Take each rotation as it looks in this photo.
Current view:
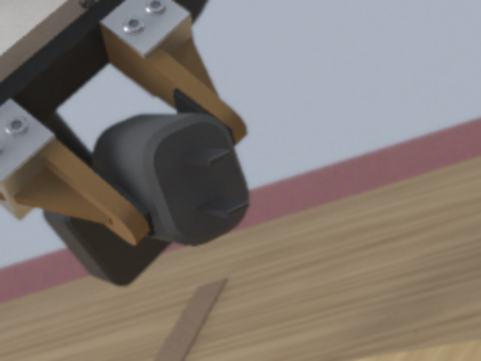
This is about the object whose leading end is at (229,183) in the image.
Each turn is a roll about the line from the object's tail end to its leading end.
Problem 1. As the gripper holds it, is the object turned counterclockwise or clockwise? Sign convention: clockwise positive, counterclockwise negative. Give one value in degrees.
19

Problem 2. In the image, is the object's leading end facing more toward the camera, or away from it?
toward

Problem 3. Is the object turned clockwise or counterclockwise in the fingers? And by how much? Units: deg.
clockwise, 19°
